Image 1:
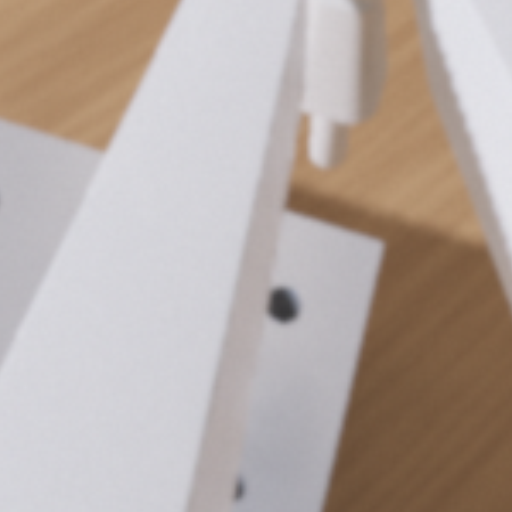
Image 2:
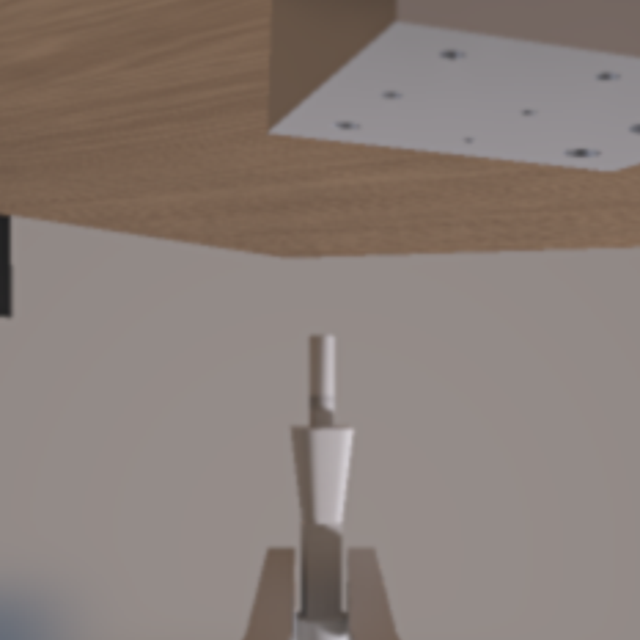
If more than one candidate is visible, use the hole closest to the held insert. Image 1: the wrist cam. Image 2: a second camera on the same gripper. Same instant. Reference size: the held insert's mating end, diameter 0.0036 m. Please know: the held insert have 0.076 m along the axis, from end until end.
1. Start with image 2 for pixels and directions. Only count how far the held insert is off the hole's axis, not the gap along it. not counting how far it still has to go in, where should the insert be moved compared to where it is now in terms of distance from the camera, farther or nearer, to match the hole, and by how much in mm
nearer, 2.4 mm
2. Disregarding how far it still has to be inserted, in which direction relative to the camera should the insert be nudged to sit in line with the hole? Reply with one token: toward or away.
toward
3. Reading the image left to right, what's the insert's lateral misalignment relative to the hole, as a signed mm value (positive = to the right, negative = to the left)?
-2.1 mm
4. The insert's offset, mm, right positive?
-2.1 mm
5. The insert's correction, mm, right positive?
2.1 mm
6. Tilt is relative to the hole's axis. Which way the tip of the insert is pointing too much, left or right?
It points too much to the left.
